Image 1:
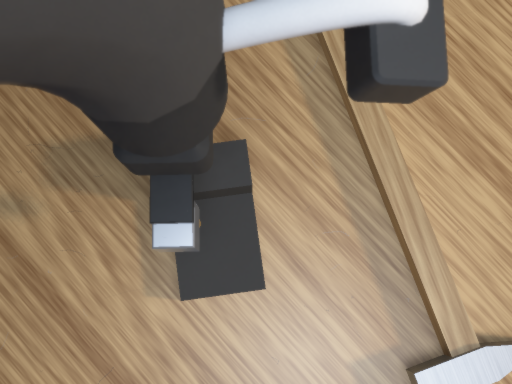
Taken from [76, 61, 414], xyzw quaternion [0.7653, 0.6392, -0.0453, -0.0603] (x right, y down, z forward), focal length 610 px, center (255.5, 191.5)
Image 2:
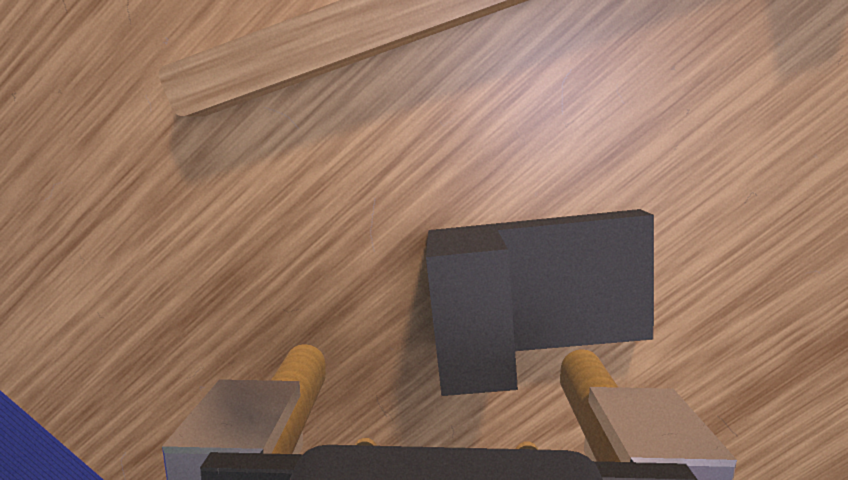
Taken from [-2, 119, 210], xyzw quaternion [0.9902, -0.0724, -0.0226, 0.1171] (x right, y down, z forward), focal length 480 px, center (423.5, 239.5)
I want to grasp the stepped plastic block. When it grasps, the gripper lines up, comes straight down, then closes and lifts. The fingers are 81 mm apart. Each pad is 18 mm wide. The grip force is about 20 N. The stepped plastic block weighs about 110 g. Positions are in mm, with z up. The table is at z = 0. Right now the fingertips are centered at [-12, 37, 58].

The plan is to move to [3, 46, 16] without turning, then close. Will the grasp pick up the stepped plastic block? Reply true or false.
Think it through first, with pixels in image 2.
Open fingertips: [378, 295] and [568, 297]
Their height above the table: 16 mm
Way in: clear.
The fingers overlap it by 29 mm from their tips.
Width at the pads: 29 mm
Once gripped, the pads press on it about 5° from head-on.
Weight: about 110 g
Center of mass: [512, 294], 18 mm horizontally from the middle of where it's gripped
The pads can hold that.
Answer: true

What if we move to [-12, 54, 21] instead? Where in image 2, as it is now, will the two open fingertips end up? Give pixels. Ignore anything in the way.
[338, 284] and [533, 287]

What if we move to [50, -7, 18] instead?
[502, 393] and [687, 397]
